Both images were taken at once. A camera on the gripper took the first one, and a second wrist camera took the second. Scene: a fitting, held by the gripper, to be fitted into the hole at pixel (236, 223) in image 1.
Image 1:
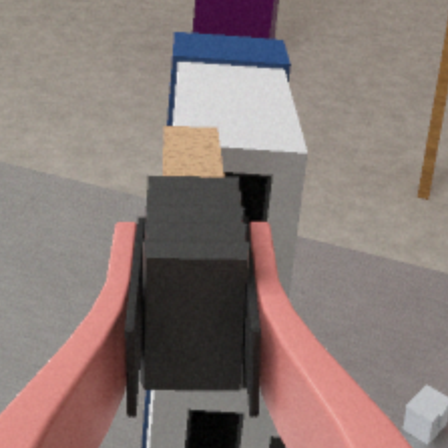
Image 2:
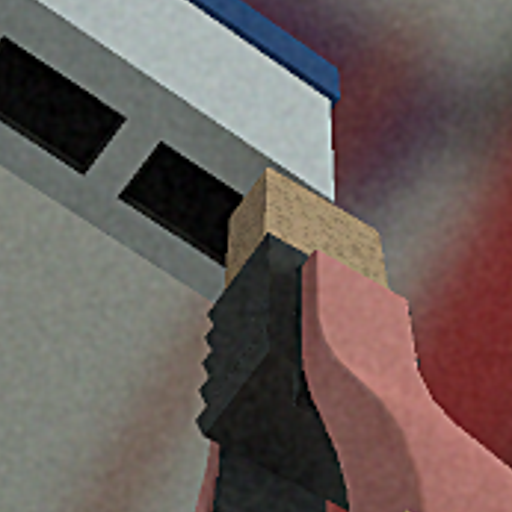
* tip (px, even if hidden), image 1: (189,174)
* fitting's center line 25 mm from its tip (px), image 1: (191,235)
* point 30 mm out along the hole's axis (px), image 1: (244,309)
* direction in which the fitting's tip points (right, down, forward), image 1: [-0.02, -0.24, 0.97]
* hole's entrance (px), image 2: (197,208)
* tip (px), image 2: (304,221)
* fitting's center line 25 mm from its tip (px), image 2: (308,308)
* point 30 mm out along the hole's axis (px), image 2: (177,301)
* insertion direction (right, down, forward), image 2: [0.00, -0.28, 0.96]
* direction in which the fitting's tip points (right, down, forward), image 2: [-0.03, -0.32, 0.95]
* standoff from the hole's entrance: 6.3 mm
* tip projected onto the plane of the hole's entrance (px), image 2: (305,205)
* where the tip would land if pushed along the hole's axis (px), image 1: (189,160)
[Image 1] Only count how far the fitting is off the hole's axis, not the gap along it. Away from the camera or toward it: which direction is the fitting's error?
Toward the camera.
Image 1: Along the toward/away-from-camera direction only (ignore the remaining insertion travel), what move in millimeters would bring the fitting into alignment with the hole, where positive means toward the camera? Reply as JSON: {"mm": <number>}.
{"mm": -15.7}
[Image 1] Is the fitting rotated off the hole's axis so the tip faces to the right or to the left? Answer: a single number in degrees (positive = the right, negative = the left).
-1.2
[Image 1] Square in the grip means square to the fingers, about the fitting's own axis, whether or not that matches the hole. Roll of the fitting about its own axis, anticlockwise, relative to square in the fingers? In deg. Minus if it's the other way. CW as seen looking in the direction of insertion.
-1.7
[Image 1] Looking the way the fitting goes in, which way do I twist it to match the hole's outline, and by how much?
Clockwise, 2.9°
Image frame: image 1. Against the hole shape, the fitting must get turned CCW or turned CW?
CW
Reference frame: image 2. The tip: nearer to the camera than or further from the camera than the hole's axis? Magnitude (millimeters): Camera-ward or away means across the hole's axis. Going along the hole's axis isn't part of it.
2.9 mm nearer
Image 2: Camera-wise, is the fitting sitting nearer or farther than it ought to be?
nearer
